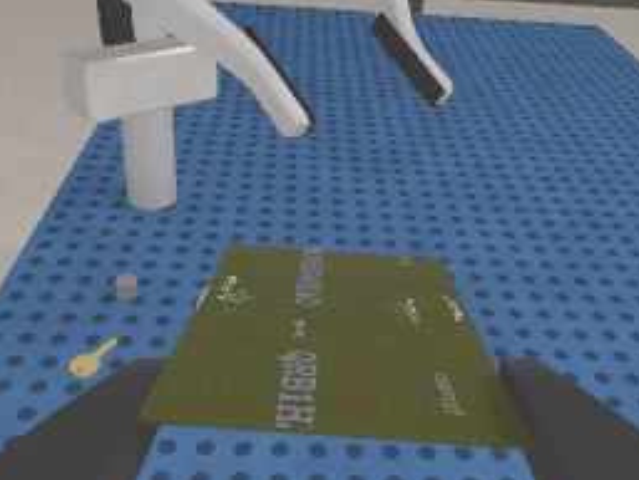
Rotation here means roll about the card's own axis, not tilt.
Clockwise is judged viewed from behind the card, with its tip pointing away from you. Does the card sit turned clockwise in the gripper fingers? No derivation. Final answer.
Yes

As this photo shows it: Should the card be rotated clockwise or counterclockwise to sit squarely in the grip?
Counterclockwise

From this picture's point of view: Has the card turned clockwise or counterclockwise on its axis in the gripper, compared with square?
Clockwise

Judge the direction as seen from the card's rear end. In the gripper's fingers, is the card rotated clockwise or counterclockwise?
Clockwise
